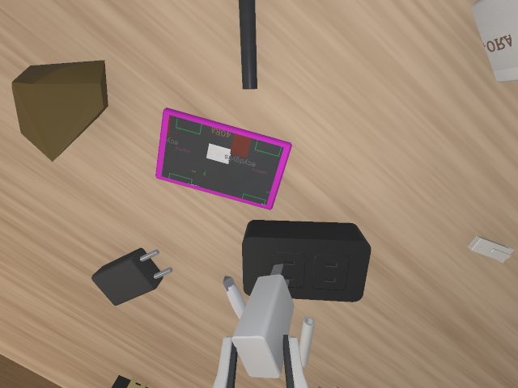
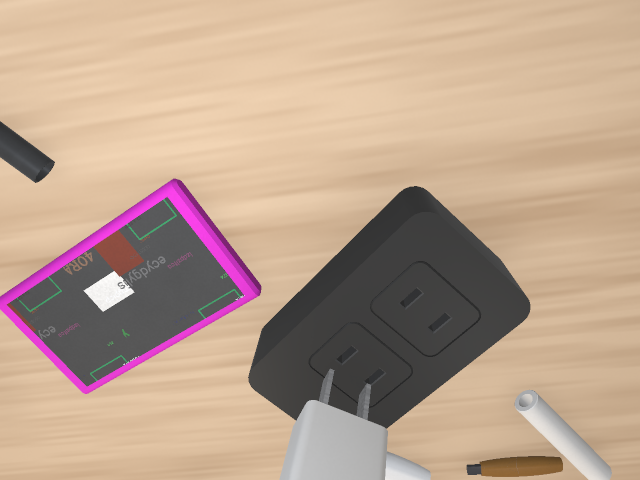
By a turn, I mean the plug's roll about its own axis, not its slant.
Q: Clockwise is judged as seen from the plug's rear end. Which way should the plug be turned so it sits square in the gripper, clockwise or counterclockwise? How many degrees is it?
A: 20.6° clockwise
